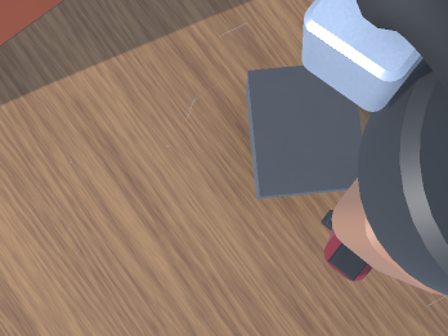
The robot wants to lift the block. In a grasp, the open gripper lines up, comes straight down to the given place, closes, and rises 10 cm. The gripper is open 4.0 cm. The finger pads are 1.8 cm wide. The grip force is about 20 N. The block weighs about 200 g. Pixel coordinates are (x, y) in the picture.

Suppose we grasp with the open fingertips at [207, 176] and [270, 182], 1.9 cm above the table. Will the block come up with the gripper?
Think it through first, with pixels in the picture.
Way in: a finger hits the block at [290, 165].
Answer: No.
